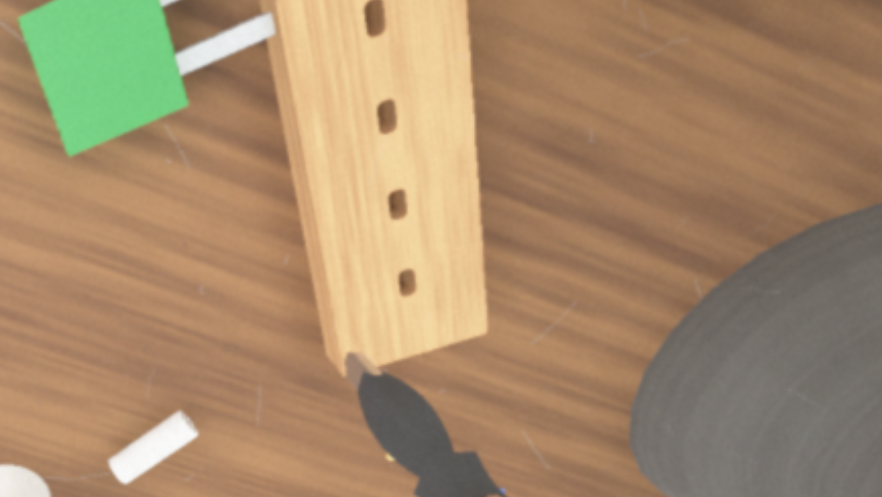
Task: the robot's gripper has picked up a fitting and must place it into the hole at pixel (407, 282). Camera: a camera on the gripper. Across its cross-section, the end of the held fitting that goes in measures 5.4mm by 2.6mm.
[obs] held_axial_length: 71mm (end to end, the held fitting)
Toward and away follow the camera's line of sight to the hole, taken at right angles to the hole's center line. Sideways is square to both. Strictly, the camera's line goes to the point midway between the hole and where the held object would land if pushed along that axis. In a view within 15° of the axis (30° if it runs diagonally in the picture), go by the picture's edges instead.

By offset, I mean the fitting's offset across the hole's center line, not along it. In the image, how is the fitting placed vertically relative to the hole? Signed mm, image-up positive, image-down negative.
-16.7 mm
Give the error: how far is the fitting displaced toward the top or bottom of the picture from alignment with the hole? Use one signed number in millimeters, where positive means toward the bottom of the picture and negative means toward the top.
+16.7 mm
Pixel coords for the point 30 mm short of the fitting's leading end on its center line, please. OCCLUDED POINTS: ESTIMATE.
(435, 463)
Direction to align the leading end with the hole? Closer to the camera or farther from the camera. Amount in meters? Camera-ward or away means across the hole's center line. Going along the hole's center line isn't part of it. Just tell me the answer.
Farther, 0.0136 m
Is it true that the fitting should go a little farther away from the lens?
Yes
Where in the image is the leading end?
(348, 357)
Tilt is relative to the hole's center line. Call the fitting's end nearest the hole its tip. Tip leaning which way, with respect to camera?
Toward the camera.
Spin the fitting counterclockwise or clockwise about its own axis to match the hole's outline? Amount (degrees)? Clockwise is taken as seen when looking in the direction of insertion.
Counterclockwise, 19°
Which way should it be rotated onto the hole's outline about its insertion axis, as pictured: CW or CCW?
CCW
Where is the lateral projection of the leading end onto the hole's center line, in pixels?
(474, 334)
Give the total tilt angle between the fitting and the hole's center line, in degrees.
7°
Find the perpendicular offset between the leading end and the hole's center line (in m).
0.0215 m
